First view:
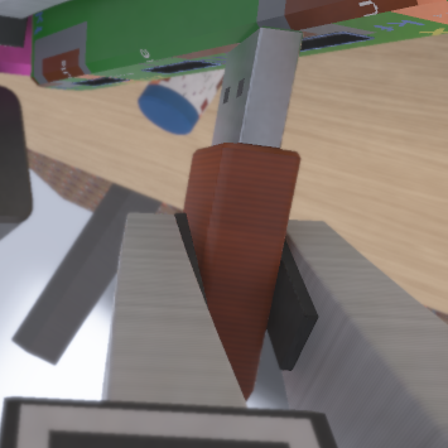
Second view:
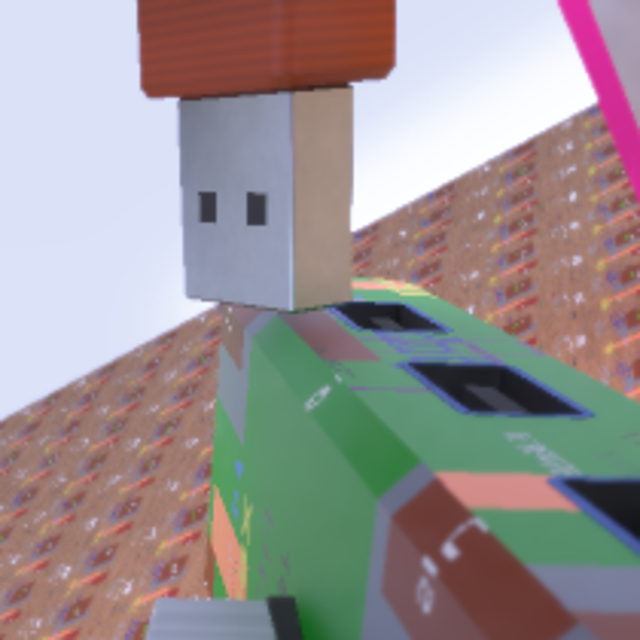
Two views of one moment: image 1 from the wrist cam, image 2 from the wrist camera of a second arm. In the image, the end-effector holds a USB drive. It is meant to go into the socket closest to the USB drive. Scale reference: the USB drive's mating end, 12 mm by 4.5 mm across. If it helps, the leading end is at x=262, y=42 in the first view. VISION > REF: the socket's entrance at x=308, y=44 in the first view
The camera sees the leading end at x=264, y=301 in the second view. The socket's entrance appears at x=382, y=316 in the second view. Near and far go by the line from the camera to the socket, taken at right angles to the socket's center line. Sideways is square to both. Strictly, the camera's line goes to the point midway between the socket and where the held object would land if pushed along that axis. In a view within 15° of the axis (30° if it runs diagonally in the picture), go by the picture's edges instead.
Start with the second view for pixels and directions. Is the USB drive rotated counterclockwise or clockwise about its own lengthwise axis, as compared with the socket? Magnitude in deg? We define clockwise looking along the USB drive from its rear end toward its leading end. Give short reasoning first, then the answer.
Across its leading end, its midline runs from x=234, y=306 to x=294, y=297
Matched to the socket, that would run from x=228, y=304 to x=300, y=299
So it's rolled about 27° counterclockwise
Answer: counterclockwise, 27°
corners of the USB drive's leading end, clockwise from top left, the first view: x=227, y=51, x=261, y=24, x=305, y=30, x=263, y=56
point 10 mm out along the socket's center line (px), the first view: x=297, y=131
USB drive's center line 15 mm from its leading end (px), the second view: x=260, y=33
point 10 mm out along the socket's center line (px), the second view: x=402, y=141
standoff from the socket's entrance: 0.7 mm
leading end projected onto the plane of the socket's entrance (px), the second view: x=263, y=312
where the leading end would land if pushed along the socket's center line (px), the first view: x=263, y=35
